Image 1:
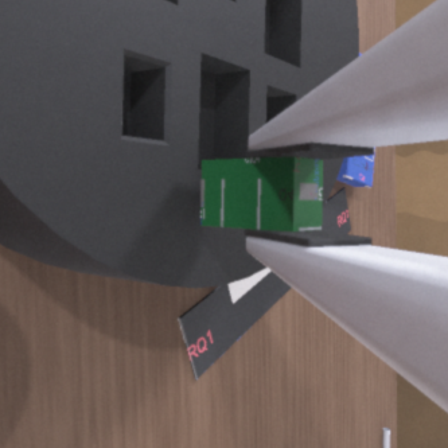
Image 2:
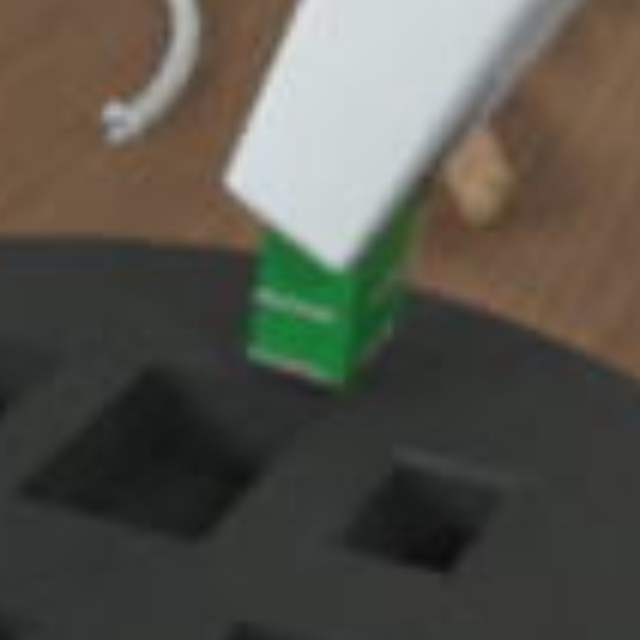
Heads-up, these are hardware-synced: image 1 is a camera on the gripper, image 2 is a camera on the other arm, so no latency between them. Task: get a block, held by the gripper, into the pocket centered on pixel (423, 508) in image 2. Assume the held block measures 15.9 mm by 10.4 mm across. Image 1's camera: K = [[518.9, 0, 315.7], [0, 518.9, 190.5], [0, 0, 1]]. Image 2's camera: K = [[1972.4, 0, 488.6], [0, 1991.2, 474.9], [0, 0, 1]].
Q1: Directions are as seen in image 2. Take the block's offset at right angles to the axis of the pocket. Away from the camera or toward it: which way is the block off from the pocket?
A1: away
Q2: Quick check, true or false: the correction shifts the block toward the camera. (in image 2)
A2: True
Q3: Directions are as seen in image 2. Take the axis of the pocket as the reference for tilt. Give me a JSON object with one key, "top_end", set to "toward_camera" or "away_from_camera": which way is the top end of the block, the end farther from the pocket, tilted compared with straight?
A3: {"top_end": "toward_camera"}
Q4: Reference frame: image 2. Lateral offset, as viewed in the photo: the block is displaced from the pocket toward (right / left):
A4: Left
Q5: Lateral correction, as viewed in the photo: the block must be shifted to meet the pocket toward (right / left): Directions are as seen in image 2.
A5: Right
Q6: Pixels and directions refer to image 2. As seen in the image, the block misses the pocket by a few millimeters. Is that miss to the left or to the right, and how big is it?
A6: To the left, 10.6 mm
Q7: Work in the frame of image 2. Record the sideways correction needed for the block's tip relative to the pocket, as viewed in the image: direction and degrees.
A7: Right, 5.2°
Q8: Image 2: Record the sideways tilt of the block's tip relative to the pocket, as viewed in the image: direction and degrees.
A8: Left, 5.2°
